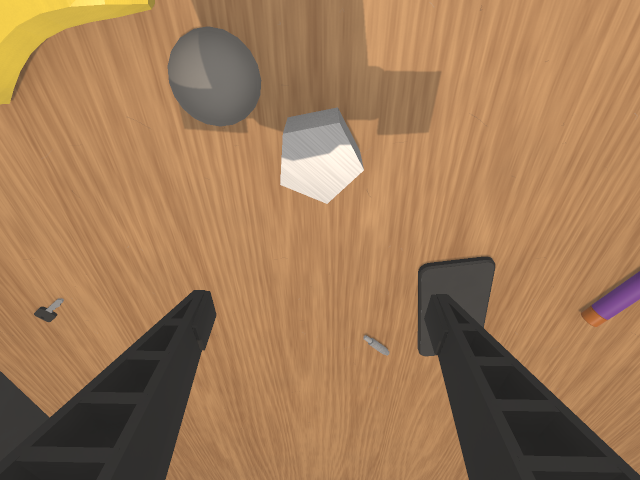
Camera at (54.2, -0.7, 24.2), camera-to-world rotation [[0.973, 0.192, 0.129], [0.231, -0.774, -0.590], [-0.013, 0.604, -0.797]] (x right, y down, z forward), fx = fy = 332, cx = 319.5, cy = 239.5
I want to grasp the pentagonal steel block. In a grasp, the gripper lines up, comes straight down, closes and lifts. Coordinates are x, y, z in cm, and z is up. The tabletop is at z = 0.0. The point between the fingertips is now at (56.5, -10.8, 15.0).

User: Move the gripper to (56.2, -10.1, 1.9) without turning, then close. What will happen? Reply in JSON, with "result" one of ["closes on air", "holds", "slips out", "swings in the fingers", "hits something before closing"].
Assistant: {"result": "holds"}

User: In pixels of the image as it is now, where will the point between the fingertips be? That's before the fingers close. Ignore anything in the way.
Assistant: (321, 156)

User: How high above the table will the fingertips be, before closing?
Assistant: 1.9 cm
